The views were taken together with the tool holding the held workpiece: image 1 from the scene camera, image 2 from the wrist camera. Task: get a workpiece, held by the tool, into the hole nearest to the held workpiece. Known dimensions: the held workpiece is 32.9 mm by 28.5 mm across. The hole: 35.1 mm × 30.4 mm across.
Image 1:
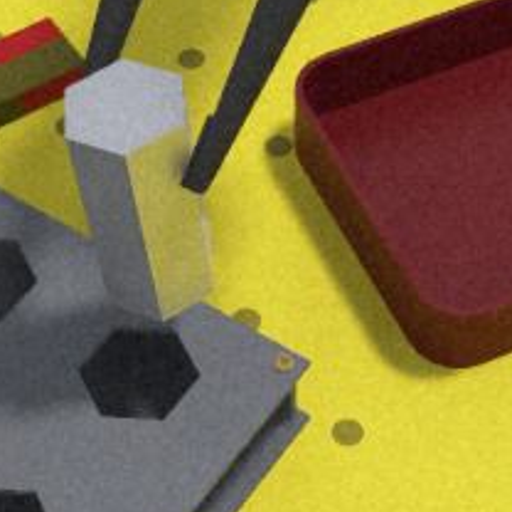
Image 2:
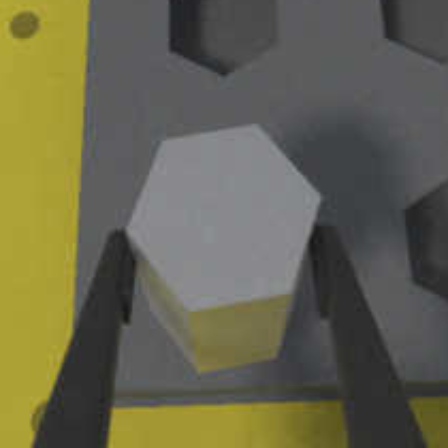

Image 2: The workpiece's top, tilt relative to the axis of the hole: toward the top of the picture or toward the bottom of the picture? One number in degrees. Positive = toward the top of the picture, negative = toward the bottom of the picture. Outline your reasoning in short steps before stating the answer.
Tip at [225, 295]
50 mm back along its center line: [224, 234]
If it were straight, that would be at [201, 235]
The difference has a component of 1.2 px toward the top of the picture
At about 5.78 px/mm, that's 1.2 / 5.78 = 0.2 mm
Its top leans asin(0.2 / 50) = 0° that way
=> 0
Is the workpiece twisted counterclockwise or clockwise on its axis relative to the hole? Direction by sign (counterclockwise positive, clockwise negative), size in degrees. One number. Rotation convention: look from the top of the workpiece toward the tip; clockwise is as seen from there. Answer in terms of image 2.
-21
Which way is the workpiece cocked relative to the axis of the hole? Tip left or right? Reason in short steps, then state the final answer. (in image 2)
Tip at [225, 295]
50 mm back along its center line: [224, 234]
If it were straight, that would be at [201, 235]
The difference has a component of 22.7 px right
At about 5.67 px/mm, that's 22.7 / 5.67 = 4.0 mm
Its top leans asin(4.0 / 50) = 5° that way, so its tip points left
=> Left
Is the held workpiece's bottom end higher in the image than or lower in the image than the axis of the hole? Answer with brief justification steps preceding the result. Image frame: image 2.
Tip at [225, 295], hole at [228, 252]
Gap along the axis ≈ 27.2 mm
Pushed straight in, it lands at [235, 319]
Its miss has a component of 67.3 px toward the bottom of the picture
Scale that way ≈ 4.31 px/mm
Offset = 67.3 / 4.31 = 15.6 mm
=> Lower
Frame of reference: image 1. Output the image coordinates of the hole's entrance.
[138, 372]
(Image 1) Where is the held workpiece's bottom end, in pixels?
[160, 274]
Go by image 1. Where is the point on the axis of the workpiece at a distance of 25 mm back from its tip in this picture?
[147, 212]
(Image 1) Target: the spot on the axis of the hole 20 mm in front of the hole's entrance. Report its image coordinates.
[132, 331]
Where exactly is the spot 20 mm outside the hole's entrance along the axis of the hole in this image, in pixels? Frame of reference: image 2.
[221, 231]
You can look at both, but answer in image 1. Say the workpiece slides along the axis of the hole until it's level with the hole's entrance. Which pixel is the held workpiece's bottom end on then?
[168, 332]
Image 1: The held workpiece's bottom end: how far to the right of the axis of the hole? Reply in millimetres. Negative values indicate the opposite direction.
+9.8
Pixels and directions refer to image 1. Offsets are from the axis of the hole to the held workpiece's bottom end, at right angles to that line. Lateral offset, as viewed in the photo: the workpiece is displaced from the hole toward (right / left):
Right
